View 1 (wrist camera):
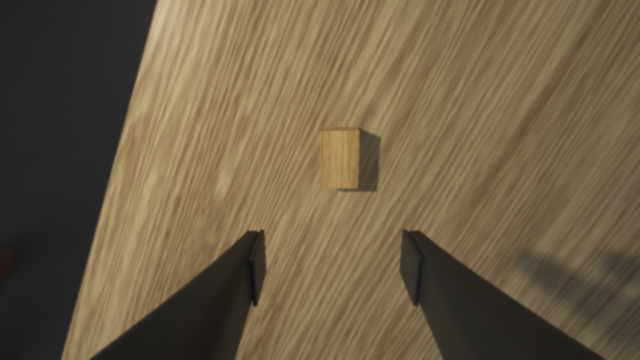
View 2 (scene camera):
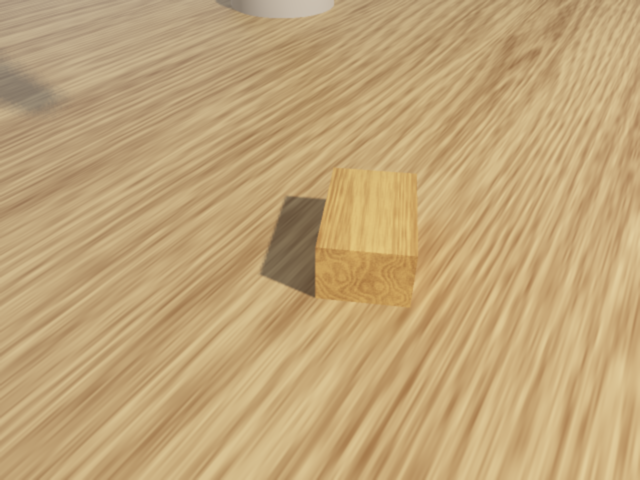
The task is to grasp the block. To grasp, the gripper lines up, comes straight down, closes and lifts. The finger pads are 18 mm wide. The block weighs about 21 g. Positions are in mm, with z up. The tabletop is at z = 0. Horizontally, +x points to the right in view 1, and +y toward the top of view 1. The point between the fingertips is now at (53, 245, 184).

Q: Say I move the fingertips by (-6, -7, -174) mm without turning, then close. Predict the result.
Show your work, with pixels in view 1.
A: Open fingertips: (289, 157) and (347, 157)
Their height above the table: 10 mm
Way in: a finger hits the block at (349, 150).
Answer: A finger hits the block on the way in.

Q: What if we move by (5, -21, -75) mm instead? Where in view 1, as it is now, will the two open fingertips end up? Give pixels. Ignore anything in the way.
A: (294, 218) and (377, 218)

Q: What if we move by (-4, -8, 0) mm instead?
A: (255, 269) and (388, 269)

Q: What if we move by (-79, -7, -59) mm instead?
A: (137, 207) and (229, 207)

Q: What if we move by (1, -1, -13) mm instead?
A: (273, 237) and (396, 237)

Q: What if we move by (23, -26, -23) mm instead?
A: (327, 275) and (436, 275)

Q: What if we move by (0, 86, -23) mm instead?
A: (263, 4) and (403, 4)

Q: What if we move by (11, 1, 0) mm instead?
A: (296, 247) and (431, 247)

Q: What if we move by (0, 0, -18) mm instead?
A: (272, 229) and (390, 229)
